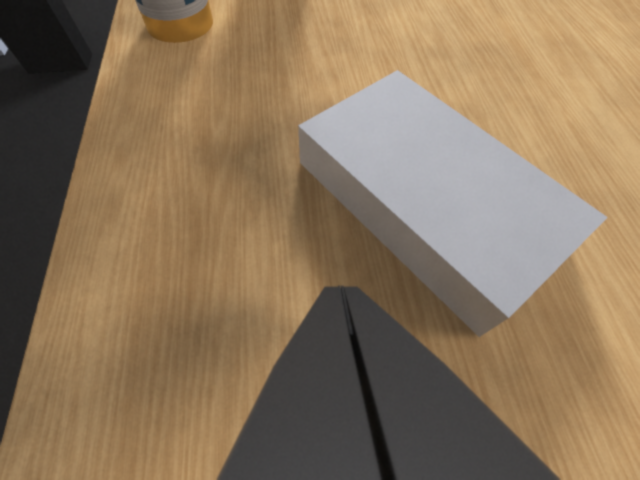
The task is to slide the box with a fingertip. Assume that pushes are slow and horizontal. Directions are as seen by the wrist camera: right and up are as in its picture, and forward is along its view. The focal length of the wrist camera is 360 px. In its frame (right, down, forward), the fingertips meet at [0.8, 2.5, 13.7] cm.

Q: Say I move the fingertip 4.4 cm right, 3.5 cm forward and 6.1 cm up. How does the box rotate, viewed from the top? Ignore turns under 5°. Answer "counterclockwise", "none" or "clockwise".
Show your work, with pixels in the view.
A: The push goes from [340, 305] to [427, 164].
In the view, it goes mostly up.
The center of mass is at [433, 186]. Projected to the push's height, it's at [436, 179].
The push's line passes left of the center of mass.
Pushing up, left of the center of mass, turns it clockwise.
Answer: clockwise
